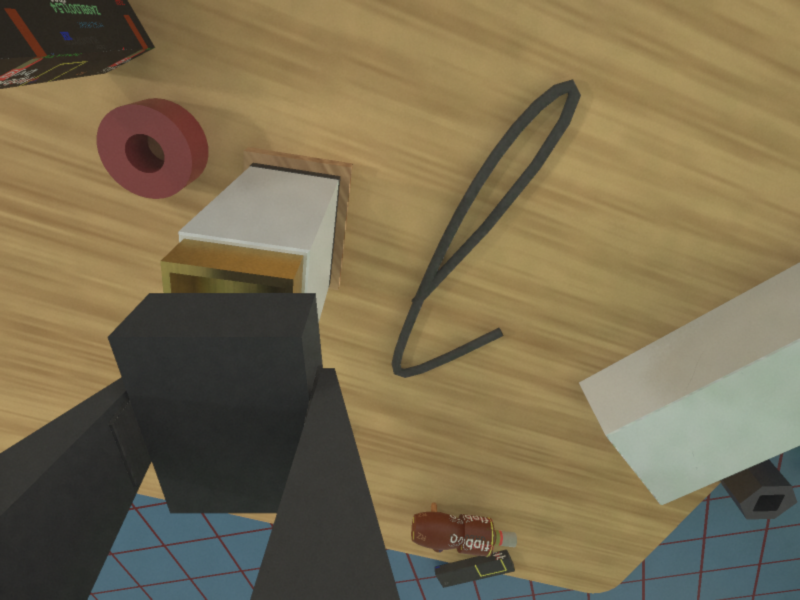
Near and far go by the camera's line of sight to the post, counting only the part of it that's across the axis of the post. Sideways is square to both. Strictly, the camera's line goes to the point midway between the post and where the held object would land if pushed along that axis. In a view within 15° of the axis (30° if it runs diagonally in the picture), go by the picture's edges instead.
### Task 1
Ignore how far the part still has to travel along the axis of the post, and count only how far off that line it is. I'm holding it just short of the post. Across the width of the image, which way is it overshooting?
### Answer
To the right.
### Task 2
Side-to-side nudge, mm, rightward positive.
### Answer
-8.0 mm
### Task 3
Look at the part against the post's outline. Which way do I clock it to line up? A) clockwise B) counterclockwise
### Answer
A
